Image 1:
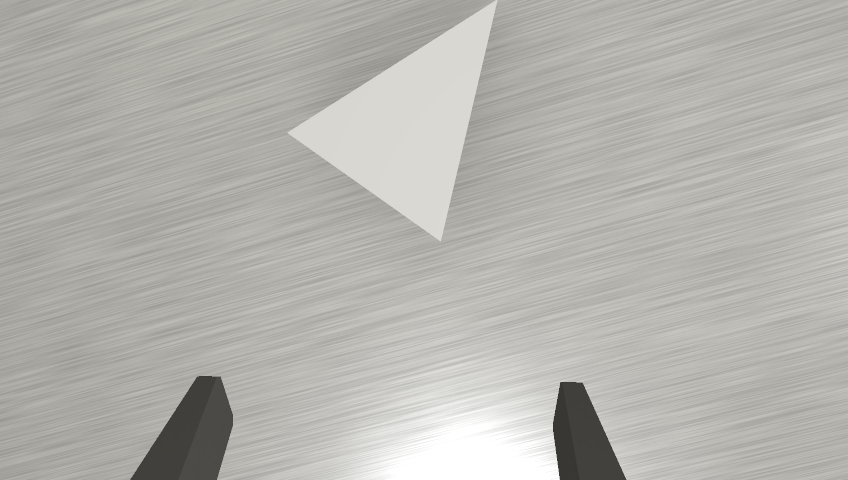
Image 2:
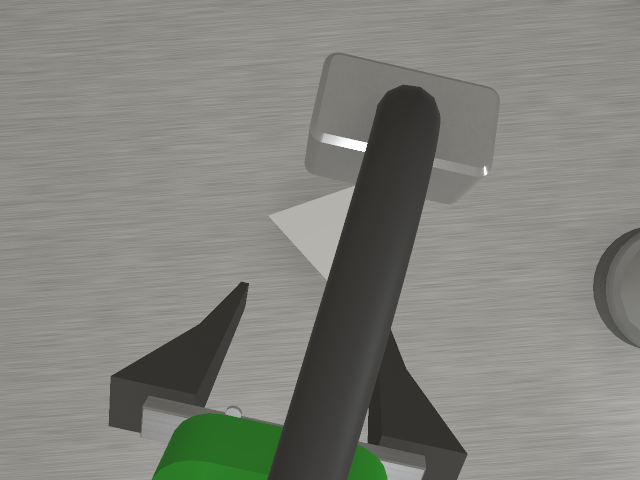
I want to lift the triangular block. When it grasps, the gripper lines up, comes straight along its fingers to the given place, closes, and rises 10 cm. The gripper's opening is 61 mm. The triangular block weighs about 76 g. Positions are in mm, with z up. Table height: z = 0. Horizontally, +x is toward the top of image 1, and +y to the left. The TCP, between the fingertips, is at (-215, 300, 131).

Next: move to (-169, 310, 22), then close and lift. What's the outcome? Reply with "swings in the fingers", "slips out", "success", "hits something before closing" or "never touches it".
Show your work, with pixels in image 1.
Open fingertips: (295, 117) and (478, 118)
Their height above the table: 22 mm
Way in: clear.
The fingers overlap it by 27 mm from their tips.
Width at the pads: 55 mm
Once gripped, the pads press on it about 5° from head-on.
Weight: about 76 g
Center of mass: (411, 123)
The pads can hold that.
Answer: success
